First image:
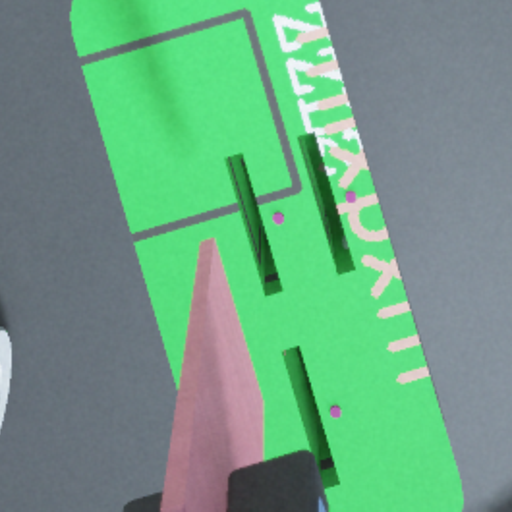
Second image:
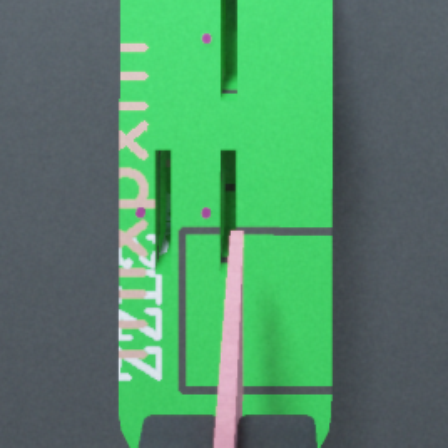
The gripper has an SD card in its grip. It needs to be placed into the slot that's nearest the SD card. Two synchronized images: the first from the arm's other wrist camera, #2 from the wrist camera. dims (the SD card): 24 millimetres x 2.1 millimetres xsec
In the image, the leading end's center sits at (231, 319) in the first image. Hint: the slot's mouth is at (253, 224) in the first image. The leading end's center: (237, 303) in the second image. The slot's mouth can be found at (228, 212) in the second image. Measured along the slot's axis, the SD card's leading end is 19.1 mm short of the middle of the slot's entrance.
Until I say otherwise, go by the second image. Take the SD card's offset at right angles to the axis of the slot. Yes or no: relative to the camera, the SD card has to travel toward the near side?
Yes
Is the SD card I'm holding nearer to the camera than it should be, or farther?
It's farther than it should be.
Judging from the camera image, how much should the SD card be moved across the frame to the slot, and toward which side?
2.7 mm toward the left
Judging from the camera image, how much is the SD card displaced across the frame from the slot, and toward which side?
2.7 mm toward the right
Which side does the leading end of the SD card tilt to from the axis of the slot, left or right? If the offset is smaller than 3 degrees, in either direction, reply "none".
none
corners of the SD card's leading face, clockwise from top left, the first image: (200, 240), (214, 236), (263, 398), (249, 403)
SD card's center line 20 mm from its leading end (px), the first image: (221, 482)
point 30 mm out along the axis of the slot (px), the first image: (250, 397)
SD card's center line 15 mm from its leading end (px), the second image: (231, 405)
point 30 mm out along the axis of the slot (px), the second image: (214, 367)
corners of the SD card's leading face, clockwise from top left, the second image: (230, 229), (243, 229), (243, 376), (230, 376)
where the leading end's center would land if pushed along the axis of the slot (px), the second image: (241, 216)
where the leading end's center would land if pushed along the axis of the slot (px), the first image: (237, 224)
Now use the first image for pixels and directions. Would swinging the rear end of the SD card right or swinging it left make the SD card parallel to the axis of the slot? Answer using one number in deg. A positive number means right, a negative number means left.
0
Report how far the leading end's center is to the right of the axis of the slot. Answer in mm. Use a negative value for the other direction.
-2.8
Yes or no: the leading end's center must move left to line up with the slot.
no
